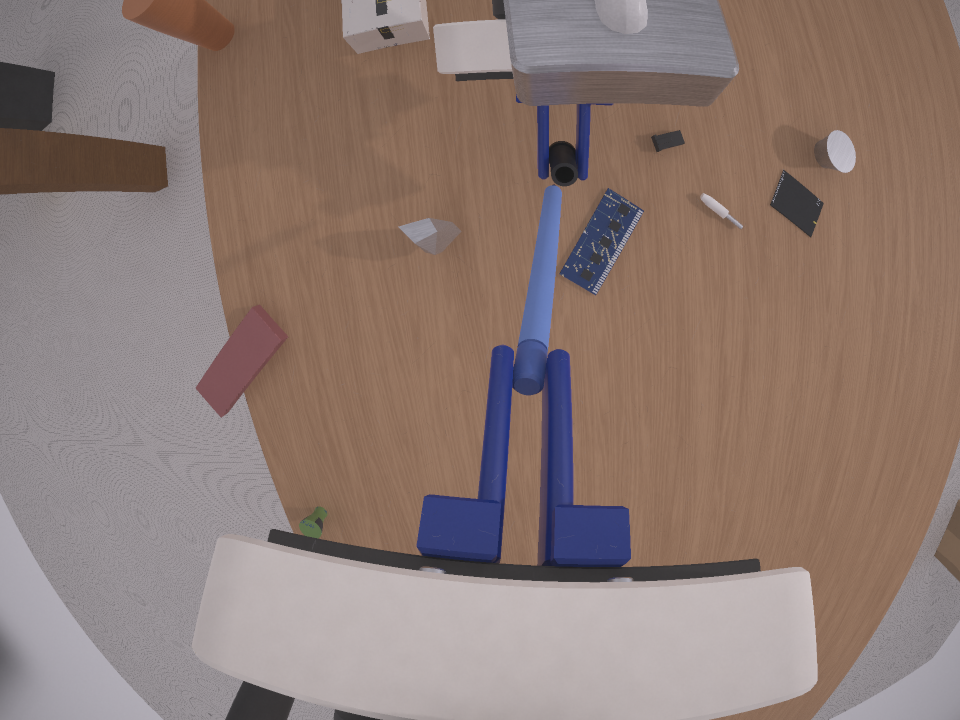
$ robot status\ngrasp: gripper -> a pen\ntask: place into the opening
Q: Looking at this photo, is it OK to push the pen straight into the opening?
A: Not yet. Swing the pen's back end 4° right and 8° away from the camera, pivoting on its leading end. Shift the pen 0.006 m right and 0.003 m towards the camera. Then slide it straight in.
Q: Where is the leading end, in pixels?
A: (554, 184)
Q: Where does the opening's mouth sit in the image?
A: (564, 174)
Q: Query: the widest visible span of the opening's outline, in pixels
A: 19 px
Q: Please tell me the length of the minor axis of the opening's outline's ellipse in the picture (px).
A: 16 px
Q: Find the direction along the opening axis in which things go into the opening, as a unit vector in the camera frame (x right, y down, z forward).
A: [0.09, -0.79, 0.61]
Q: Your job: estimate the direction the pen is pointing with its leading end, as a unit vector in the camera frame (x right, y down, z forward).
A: [0.19, -0.70, 0.69]
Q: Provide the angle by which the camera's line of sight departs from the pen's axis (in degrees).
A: 22°
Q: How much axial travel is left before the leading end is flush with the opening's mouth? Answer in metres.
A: 0.005 m
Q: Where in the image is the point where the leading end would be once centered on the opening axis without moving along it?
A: (565, 178)
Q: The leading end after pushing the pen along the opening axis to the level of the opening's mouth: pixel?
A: (553, 180)
